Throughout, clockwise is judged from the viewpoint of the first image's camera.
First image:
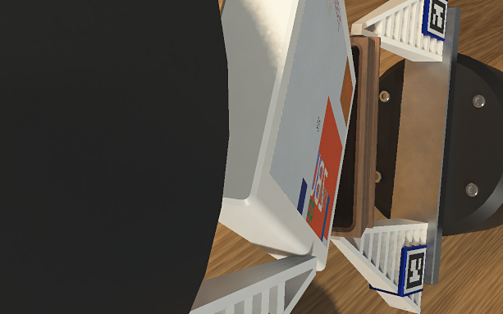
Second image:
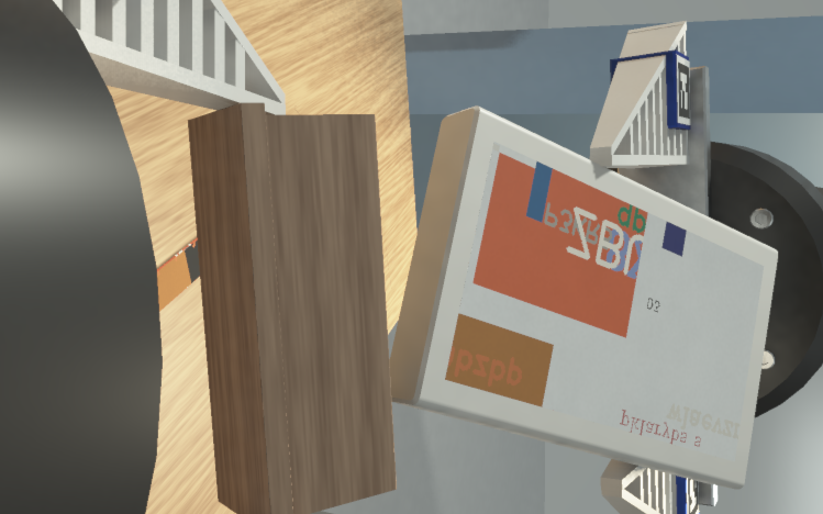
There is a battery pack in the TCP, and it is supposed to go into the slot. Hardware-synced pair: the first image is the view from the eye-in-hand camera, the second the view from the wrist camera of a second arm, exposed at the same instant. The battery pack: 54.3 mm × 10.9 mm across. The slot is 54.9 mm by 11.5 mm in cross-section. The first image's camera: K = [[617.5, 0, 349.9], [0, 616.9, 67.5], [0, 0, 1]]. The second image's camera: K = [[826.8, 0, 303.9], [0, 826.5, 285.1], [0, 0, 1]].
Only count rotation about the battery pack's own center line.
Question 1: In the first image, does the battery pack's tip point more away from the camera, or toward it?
away

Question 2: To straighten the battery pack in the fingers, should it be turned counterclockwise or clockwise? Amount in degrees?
5° counterclockwise

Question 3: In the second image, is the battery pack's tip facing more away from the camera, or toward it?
toward

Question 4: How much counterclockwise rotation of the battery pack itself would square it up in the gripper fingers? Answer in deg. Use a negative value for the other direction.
5
